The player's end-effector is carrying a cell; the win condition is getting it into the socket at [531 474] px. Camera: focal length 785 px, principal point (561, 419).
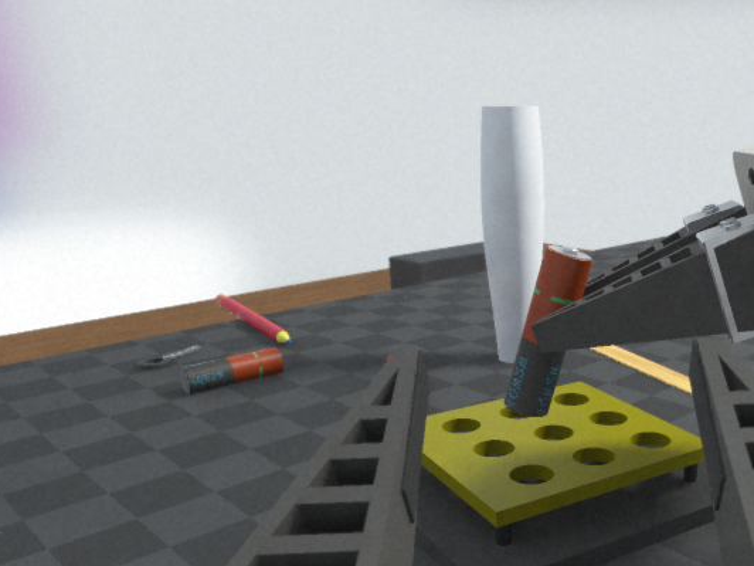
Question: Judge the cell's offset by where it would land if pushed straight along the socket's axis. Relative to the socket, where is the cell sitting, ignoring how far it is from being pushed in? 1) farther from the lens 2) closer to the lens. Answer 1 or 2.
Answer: 2
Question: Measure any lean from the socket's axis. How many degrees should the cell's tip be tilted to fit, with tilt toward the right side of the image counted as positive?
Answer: 16°
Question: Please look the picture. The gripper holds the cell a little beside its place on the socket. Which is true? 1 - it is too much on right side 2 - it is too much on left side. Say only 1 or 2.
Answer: 2
